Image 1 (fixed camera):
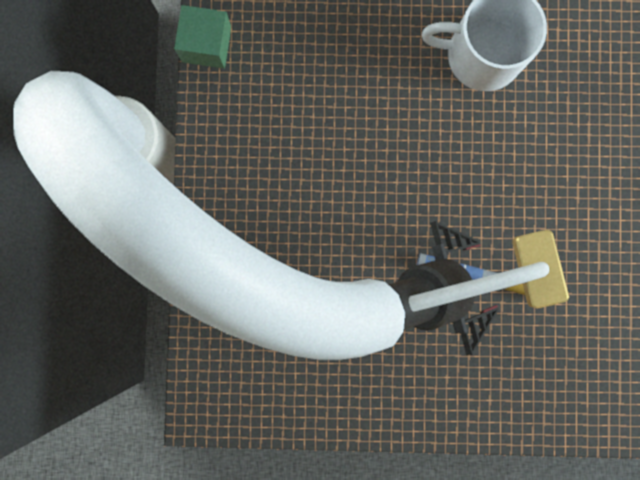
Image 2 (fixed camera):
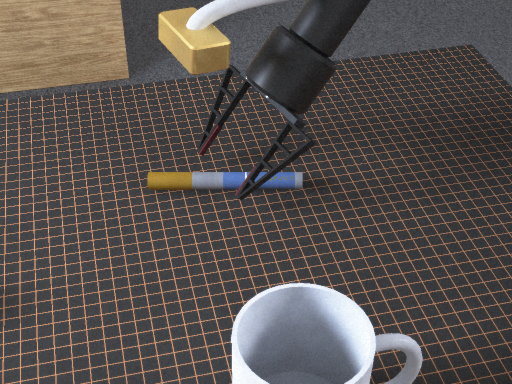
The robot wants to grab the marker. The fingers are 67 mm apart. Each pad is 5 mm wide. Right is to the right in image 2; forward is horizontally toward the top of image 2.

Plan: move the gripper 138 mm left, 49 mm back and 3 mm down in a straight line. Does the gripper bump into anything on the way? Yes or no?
No
